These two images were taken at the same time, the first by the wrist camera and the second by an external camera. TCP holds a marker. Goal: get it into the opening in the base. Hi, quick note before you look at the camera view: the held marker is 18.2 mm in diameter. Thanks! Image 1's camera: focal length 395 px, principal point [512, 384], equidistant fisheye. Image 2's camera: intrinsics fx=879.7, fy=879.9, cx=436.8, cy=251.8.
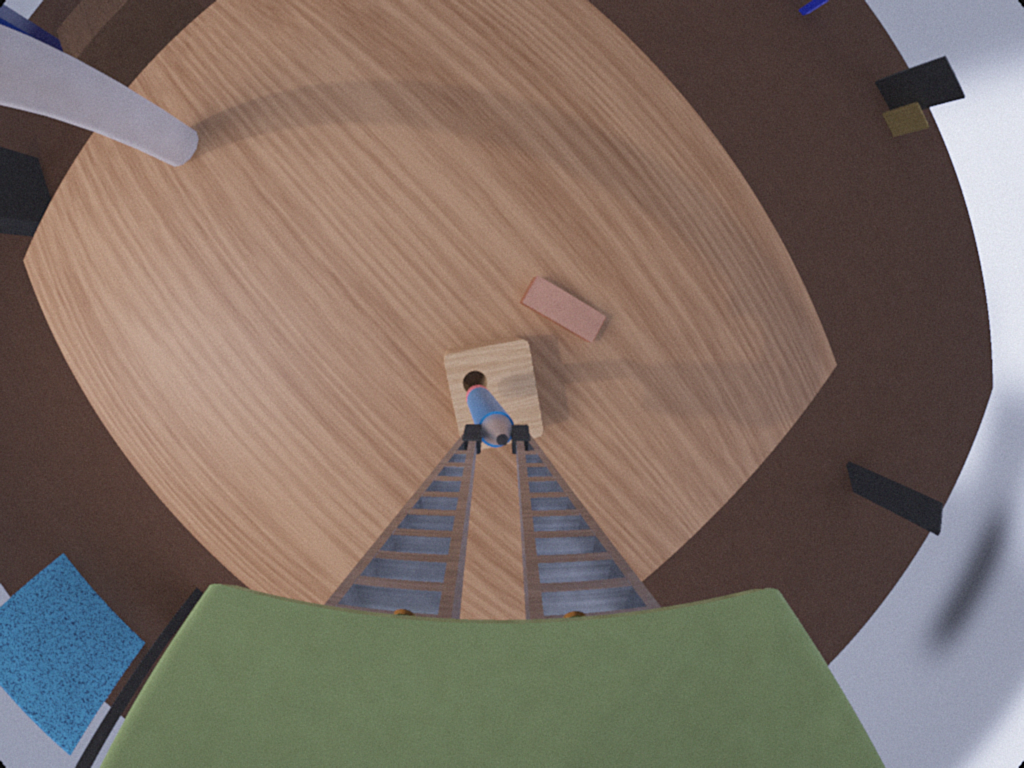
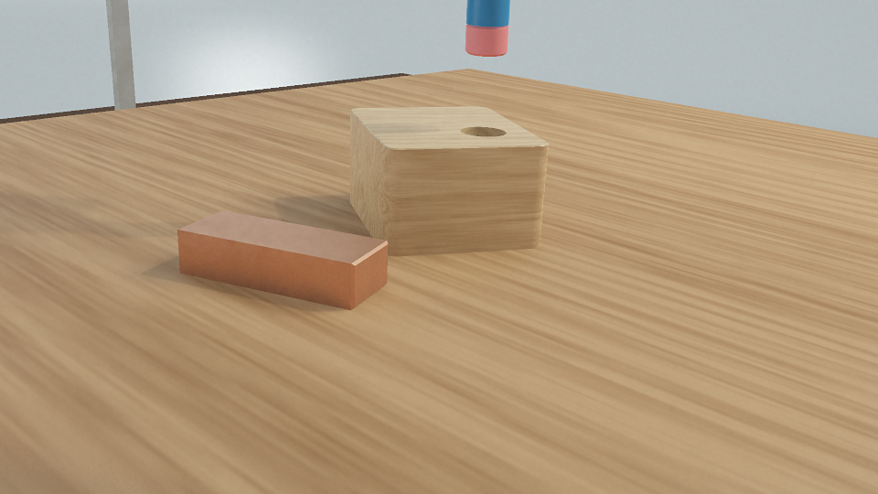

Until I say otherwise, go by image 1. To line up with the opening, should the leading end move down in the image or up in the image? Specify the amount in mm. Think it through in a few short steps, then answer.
Leading end at [478, 397], opening at [475, 382]
Gap along the axis ≈ 33.2 mm
Pushed straight in, it lands at [475, 388]
Its miss has a component of 5.8 px down in the image
Scale that way ≈ 1.21 px/mm
Offset = 5.8 / 1.21 = 4.8 mm
=> 4.8 mm up
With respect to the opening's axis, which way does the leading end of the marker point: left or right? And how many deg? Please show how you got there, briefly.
Leading end at [478, 397]
50 mm back along its center line: [485, 410]
If it were straight, that would be at [483, 414]
The difference has a component of 1.7 px right
At about 1.63 px/mm, that's 1.7 / 1.63 = 1.0 mm
Its rear end leans asin(1.0 / 50) = 1° that way, so its leading end points left
=> 1° left
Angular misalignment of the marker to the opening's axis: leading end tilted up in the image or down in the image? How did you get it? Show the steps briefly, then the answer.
Leading end at [478, 397]
50 mm back along its center line: [485, 410]
If it were straight, that would be at [483, 414]
The difference has a component of 4.0 px up in the image
At about 1.59 px/mm, that's 4.0 / 1.59 = 2.5 mm
Its rear end leans asin(2.5 / 50) = 3° that way, so its leading end points down in the image
=> down
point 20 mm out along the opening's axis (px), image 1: [476, 387]
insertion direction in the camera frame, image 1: [-0.15, -0.18, 0.97]
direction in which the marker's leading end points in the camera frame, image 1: [-0.17, -0.13, 0.98]
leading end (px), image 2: [486, 53]
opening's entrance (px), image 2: [483, 131]
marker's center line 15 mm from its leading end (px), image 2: [487, 17]
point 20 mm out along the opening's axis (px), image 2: [486, 85]
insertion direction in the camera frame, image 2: [-0.04, 0.94, 0.34]
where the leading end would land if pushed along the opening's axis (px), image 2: [481, 129]
